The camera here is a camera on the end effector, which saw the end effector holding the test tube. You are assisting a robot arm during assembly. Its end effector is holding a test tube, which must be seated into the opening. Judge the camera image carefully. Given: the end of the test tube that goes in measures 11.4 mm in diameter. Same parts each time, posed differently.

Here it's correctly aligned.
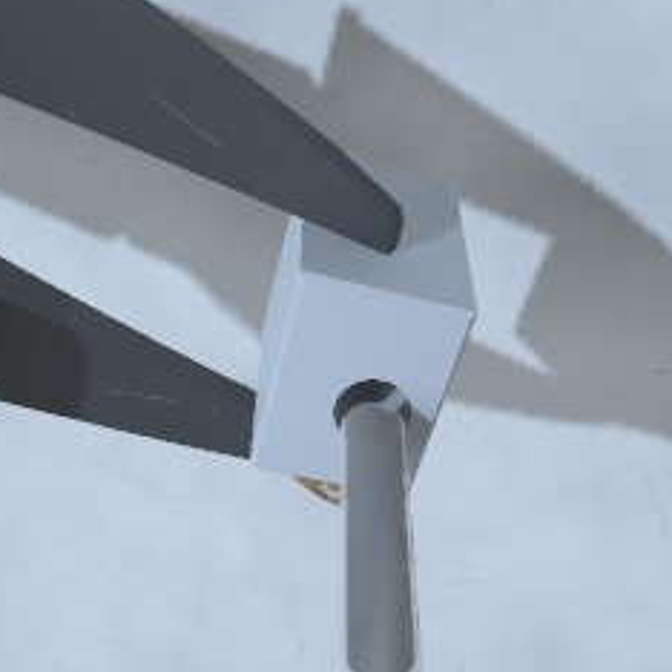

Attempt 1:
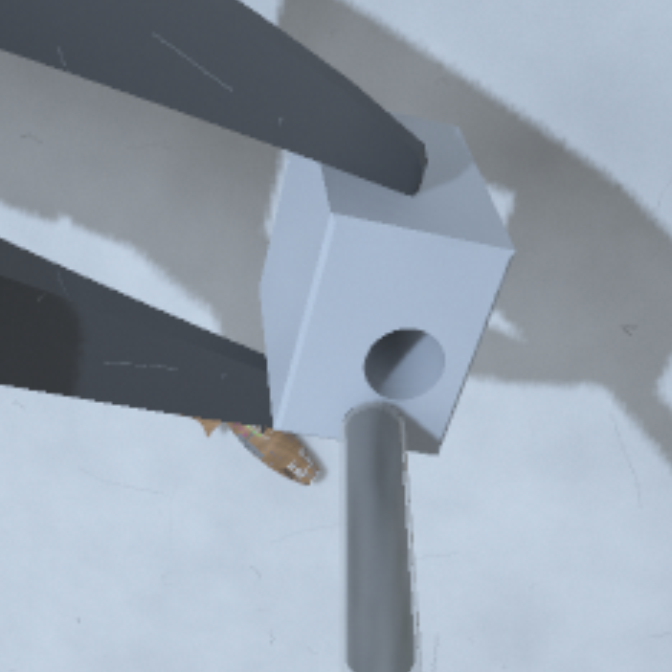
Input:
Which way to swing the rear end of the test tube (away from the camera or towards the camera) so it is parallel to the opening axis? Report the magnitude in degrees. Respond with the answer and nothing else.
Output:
Away, 2°
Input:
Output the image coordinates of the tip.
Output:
(372, 426)
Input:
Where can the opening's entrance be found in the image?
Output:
(404, 365)

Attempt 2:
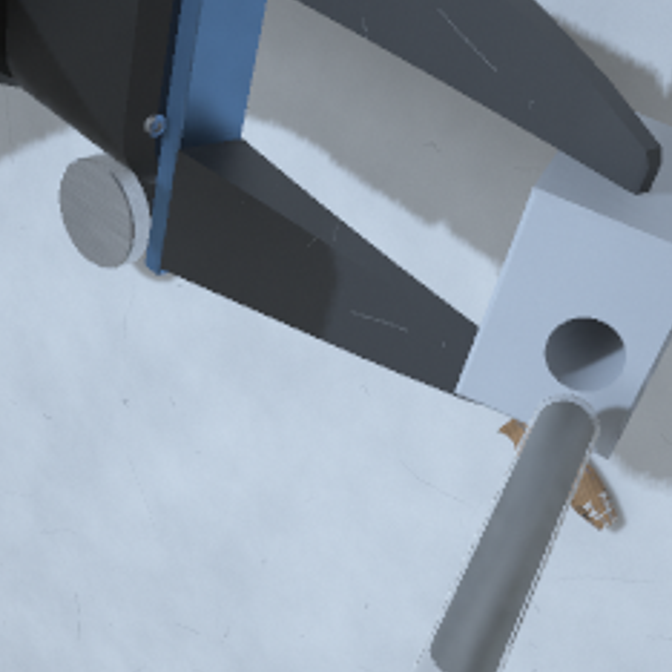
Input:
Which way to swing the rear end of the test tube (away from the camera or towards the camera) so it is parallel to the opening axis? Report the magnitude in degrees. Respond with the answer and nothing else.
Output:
Towards, 7°
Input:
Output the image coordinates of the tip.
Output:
(568, 419)
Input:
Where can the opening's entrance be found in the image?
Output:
(584, 355)

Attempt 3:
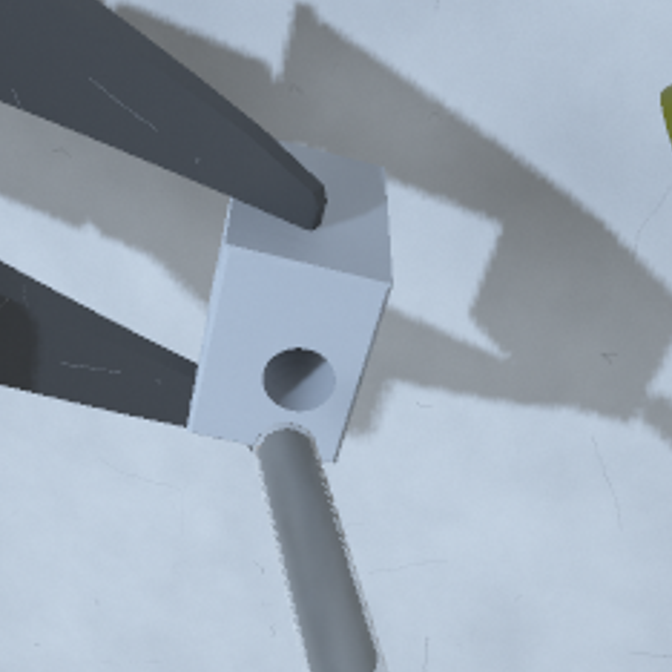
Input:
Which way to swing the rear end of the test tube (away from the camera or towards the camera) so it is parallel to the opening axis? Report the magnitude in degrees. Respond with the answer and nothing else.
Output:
Away, 3°
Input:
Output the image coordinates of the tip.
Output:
(283, 447)
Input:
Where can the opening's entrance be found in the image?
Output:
(298, 380)

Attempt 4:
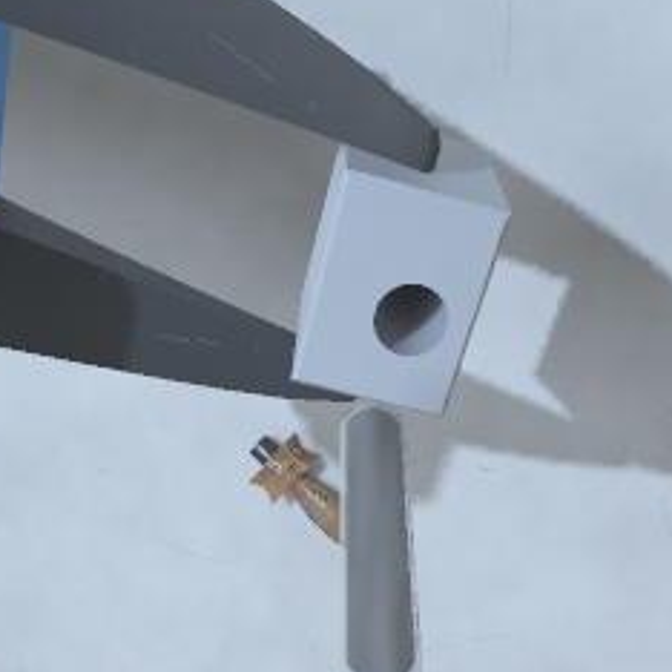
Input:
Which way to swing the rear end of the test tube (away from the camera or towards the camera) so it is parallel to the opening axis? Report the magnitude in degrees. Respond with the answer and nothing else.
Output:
Towards, 9°
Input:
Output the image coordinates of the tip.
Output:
(372, 426)
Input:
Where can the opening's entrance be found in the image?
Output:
(410, 320)

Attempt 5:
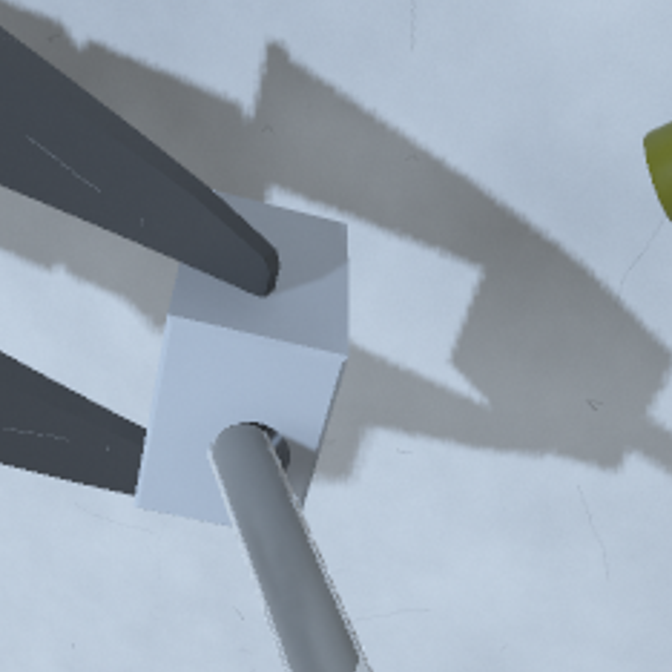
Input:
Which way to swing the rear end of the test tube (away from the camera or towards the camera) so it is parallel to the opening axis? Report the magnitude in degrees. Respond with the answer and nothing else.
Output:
Away, 4°
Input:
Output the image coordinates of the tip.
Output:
(239, 448)
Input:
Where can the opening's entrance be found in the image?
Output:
(251, 455)

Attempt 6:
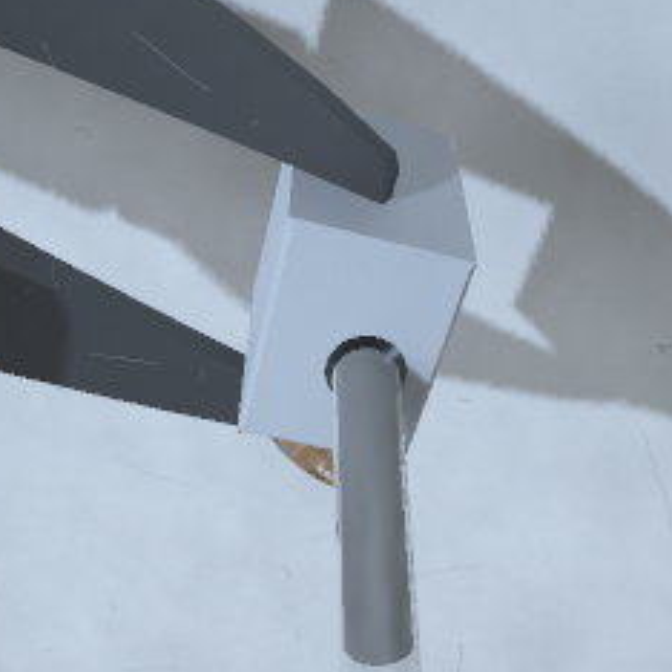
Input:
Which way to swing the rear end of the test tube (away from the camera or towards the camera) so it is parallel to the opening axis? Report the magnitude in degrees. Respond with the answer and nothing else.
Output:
Towards, 9°
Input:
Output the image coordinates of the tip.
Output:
(365, 372)
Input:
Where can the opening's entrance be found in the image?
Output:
(366, 372)

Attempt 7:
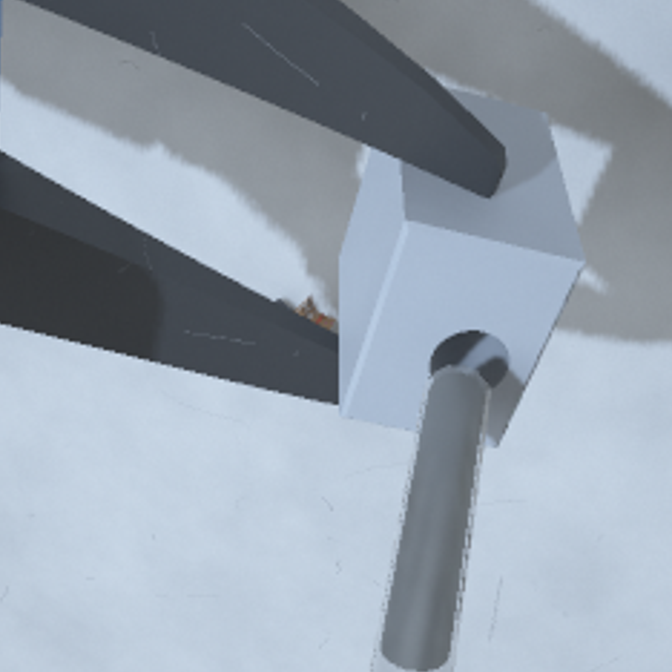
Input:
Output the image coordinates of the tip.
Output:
(457, 390)
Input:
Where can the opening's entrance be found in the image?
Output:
(469, 364)
